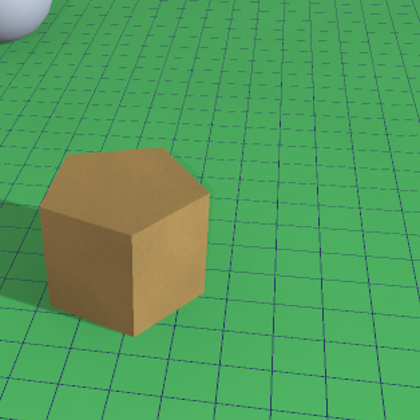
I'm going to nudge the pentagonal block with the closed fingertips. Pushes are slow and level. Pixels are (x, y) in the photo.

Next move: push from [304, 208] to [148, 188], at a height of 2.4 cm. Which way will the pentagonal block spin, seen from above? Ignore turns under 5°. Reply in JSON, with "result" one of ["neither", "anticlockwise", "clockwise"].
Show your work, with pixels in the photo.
In the photo, it goes mostly left.
The center of mass is at [123, 236]. Projected to the push's height, it's at [122, 210].
The push's line passes above the center of mass.
Pushing left, above the center of mass, turns it counterclockwise.
Answer: {"result": "anticlockwise"}
